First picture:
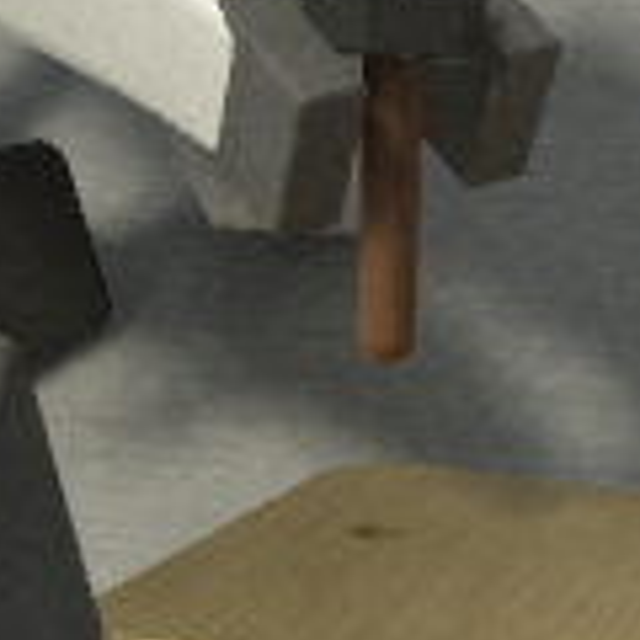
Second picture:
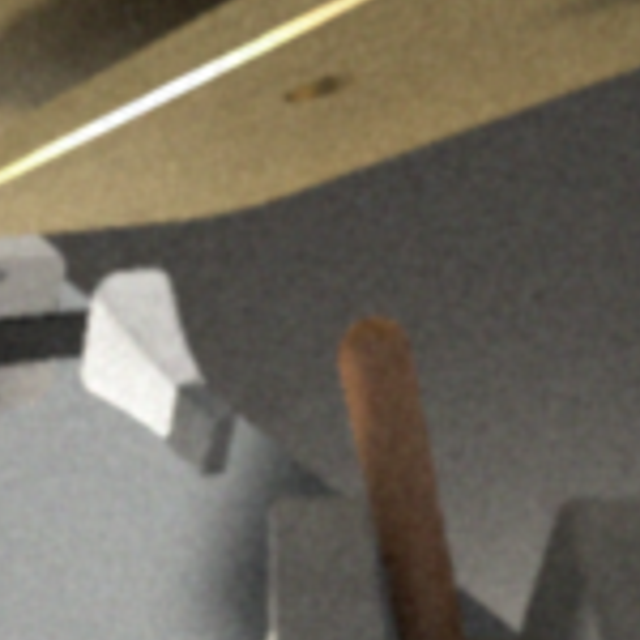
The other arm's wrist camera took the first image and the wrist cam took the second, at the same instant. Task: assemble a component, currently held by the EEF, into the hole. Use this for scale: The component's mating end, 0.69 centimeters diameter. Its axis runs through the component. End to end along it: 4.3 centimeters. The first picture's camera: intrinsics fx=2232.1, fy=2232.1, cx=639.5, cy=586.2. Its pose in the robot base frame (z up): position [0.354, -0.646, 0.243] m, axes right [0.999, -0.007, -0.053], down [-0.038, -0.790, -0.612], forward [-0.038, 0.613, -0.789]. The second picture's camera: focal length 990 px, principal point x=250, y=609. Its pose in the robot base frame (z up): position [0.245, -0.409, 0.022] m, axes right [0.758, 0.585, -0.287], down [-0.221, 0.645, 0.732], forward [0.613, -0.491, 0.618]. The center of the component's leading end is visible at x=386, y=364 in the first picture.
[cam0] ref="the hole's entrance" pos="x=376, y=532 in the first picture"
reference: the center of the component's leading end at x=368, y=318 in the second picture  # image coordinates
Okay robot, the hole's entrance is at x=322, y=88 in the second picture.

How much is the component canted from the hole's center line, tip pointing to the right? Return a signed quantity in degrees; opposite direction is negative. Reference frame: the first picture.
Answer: 1
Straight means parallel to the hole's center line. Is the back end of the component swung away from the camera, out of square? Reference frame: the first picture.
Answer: Yes
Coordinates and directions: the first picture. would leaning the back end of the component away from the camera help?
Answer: no
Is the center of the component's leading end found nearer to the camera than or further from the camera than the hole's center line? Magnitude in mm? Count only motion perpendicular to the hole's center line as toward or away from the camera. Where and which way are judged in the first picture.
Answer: 0.0 mm
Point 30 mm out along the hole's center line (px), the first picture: x=389, y=279
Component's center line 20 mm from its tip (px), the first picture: x=390, y=190
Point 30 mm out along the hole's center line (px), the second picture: x=387, y=422
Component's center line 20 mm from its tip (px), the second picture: x=408, y=524
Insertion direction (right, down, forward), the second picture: [-0.23, -0.94, -0.26]
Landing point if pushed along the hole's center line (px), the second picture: x=322, y=88
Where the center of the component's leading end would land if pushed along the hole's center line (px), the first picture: x=377, y=532
